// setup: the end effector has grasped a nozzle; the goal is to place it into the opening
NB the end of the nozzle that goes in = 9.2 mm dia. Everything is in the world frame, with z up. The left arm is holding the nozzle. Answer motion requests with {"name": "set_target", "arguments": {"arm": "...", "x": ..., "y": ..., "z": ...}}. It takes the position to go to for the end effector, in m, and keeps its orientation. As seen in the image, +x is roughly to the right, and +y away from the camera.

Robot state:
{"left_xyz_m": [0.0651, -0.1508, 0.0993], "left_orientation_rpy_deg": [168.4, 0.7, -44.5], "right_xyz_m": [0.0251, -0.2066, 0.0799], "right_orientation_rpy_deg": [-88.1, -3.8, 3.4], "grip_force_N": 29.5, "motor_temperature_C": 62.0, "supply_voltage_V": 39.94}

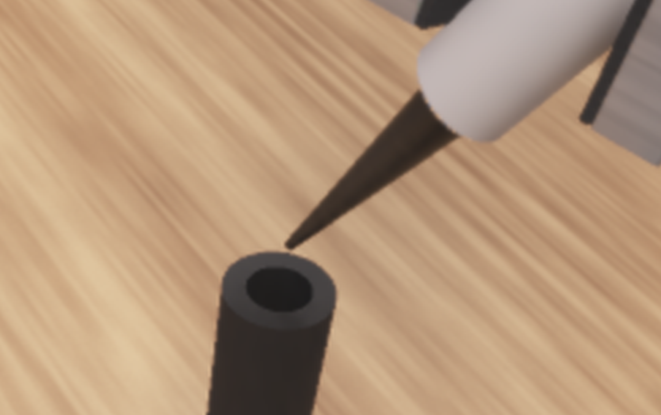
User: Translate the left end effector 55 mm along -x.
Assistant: {"name": "set_target", "arguments": {"arm": "left", "x": 0.0101, "y": -0.1508, "z": 0.0993}}
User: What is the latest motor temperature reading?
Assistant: 62.0 C
